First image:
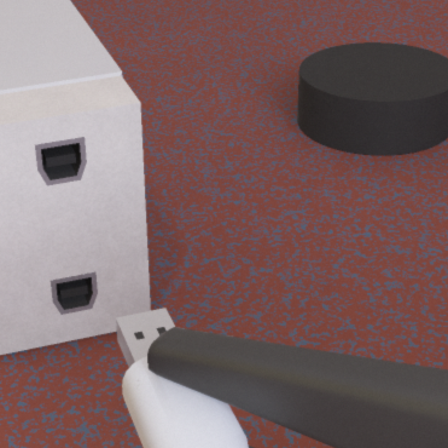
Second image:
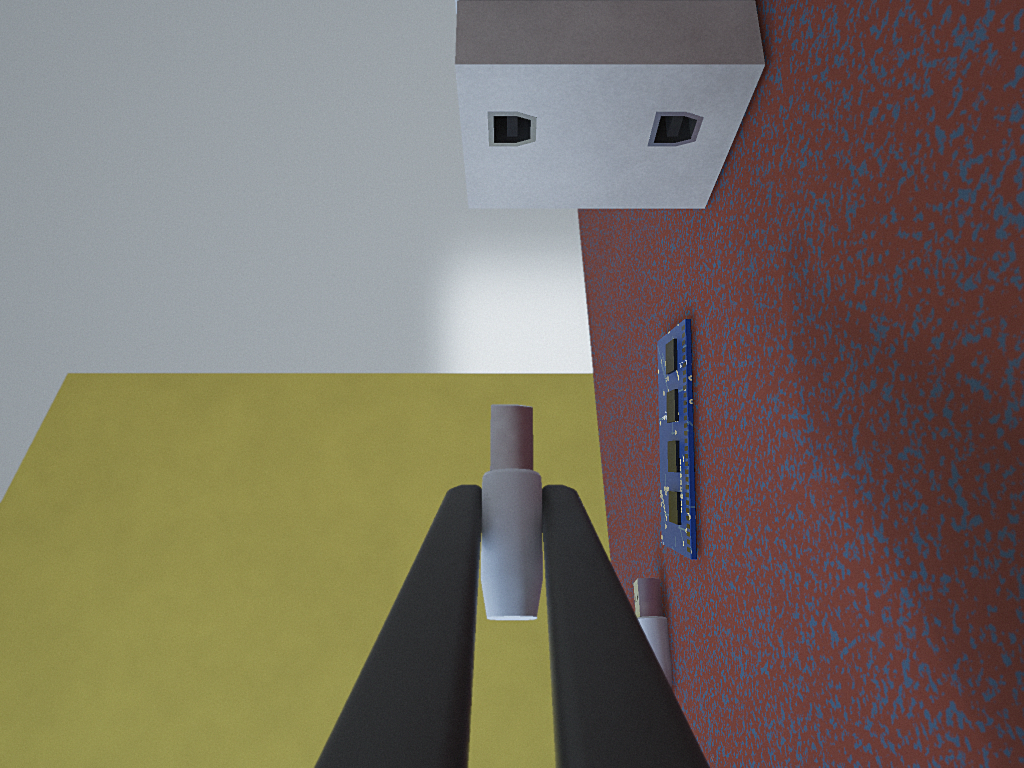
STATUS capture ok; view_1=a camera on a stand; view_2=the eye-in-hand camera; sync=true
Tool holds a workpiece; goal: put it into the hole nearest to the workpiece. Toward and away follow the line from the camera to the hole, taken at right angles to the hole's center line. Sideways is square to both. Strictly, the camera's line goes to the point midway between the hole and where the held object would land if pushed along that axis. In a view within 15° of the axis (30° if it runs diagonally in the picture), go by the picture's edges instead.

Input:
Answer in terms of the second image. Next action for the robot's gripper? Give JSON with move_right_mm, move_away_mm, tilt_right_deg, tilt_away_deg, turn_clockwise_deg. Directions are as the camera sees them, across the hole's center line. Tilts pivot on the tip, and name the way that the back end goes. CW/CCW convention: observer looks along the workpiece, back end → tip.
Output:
{"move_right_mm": 0.0, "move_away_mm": 0.0, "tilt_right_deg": 0, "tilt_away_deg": 0, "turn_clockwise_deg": 0}
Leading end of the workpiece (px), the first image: (141, 330)
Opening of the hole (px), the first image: (61, 162)
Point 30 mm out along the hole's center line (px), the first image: (94, 231)
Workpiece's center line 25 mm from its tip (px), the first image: (191, 437)
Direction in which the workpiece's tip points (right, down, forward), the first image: [-0.24, -0.49, 0.83]
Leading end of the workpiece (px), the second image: (511, 411)
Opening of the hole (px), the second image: (512, 129)
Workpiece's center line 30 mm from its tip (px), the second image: (511, 584)
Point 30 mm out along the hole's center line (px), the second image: (512, 255)
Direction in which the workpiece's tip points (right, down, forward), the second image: [0.00, -0.93, 0.36]
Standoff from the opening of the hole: 6.19 cm
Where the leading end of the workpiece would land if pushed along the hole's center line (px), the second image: (511, 129)
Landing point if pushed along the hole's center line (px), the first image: (61, 161)
